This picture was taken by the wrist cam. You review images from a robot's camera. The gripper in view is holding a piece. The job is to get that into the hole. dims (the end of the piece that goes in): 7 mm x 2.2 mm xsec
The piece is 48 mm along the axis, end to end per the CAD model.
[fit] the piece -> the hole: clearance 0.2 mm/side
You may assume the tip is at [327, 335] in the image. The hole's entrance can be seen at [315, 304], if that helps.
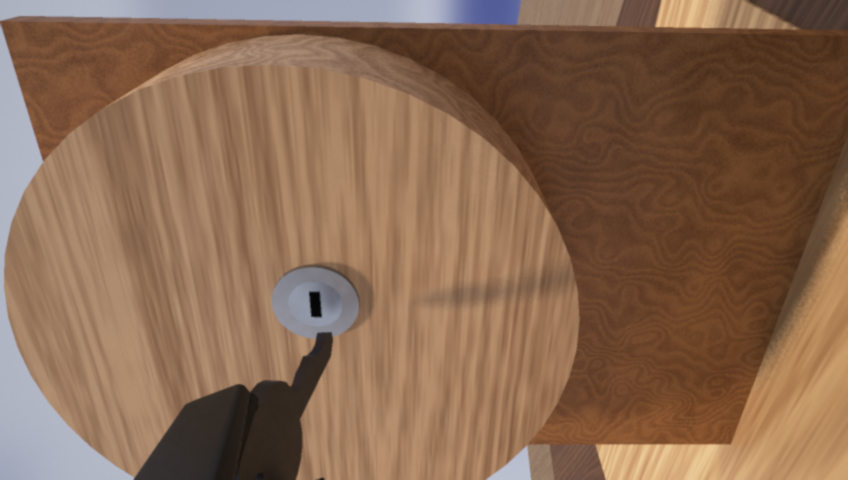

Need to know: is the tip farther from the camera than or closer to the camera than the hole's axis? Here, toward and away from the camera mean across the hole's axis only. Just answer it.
farther
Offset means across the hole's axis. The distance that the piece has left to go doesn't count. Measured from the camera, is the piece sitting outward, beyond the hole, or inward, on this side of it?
Outward
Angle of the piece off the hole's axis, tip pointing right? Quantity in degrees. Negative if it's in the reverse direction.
+11
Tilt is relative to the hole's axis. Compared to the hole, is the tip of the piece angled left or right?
Right.
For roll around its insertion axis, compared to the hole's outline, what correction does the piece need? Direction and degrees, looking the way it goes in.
Clockwise 7°
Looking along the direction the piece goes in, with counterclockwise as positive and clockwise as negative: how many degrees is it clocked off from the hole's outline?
7°
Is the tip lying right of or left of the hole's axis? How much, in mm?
4 mm right
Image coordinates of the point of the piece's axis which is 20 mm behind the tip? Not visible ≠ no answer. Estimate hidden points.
[297, 393]
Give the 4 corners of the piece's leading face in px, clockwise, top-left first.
[322, 332], [331, 332], [333, 339], [324, 339]
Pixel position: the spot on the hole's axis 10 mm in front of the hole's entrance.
[309, 330]
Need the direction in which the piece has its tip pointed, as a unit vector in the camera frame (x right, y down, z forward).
[0.16, -0.45, 0.88]
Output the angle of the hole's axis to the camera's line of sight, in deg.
36
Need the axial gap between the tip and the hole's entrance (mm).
7
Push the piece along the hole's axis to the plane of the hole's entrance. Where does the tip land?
[331, 318]
